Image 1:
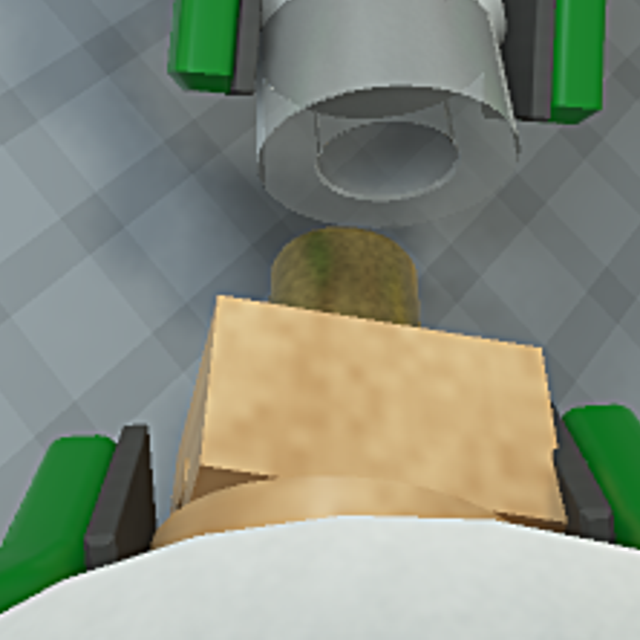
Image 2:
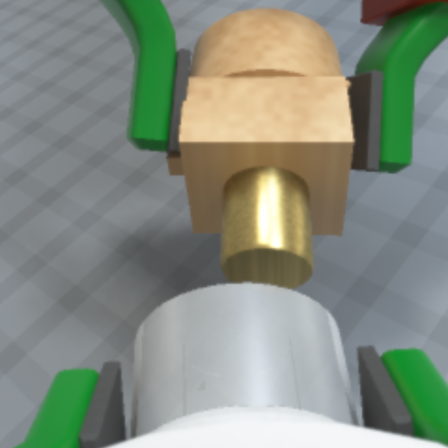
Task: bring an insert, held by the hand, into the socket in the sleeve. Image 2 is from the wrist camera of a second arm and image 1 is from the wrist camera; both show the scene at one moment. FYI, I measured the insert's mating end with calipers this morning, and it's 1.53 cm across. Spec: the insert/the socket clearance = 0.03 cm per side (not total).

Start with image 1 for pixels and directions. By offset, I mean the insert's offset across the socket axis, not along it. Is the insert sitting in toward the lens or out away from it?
in
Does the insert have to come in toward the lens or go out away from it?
out
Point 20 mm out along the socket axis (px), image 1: (406, 333)
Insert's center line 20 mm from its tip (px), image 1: (344, 456)
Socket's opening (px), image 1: (387, 163)
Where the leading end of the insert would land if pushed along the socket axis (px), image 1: (336, 163)
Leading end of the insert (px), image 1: (344, 270)
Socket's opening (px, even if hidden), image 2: (236, 345)
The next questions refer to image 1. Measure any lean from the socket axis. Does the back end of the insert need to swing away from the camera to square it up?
Yes
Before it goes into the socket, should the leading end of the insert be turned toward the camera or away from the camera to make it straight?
toward
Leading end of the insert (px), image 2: (266, 271)
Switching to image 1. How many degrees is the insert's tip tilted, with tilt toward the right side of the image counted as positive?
3°
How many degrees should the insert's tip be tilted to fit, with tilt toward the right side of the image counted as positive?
-3°
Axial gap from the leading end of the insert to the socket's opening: 13 mm
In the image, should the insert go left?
No
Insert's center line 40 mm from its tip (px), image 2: (264, 89)
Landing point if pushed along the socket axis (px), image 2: (276, 346)
